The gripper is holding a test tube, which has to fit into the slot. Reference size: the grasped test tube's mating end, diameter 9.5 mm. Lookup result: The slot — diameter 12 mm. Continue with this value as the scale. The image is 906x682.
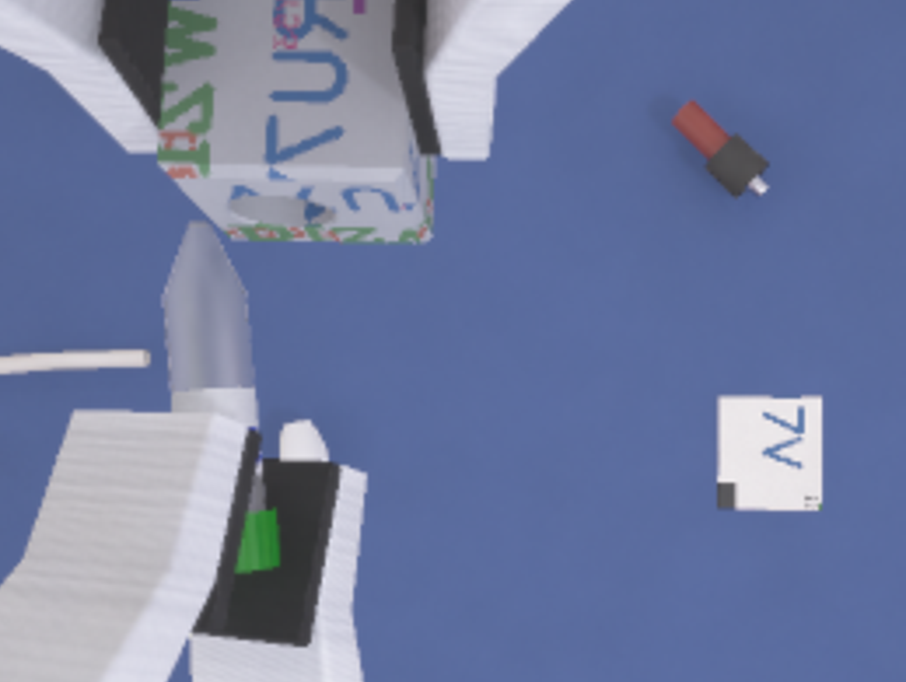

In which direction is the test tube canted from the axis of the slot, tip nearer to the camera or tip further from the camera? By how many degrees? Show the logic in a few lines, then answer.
If it were straight, the test tube would be seen about 73° from end-on
It's seen about 77° from end-on
Its tail end leans 77 - 73 = 4° further from the camera, so its tip points nearer to the camera
Answer: 4° nearer
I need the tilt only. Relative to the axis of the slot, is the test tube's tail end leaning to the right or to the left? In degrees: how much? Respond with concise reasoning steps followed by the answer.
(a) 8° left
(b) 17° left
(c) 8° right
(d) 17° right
Tip at x=199, y=224
20 mm back along its center line: x=213, y=390
If it were straight, that would be at x=187, y=389
The difference has a component of 25.4 px to the right
At about 8.99 px/mm, that's 25.4 / 8.99 = 2.8 mm
Its tail end leans asin(2.8 / 20) = 8° that way, so its tip points to the left
Answer: c
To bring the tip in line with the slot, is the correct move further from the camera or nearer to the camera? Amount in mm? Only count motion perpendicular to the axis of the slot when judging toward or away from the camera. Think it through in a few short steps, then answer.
Tip at x=199, y=224, slot at x=282, y=213
Gap along the axis ≈ 0.3 mm
Pushed straight in, it lands at x=199, y=221
Its miss has a component of 16.6 px further from the camera
Scale that way ≈ 2.55 px/mm
Offset = 16.6 / 2.55 = 6.5 mm
Answer: 6.5 mm nearer
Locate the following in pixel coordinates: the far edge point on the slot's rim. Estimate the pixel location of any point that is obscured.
x=279, y=228
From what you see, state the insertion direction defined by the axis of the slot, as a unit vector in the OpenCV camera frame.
[0.02, -0.99, 0.14]
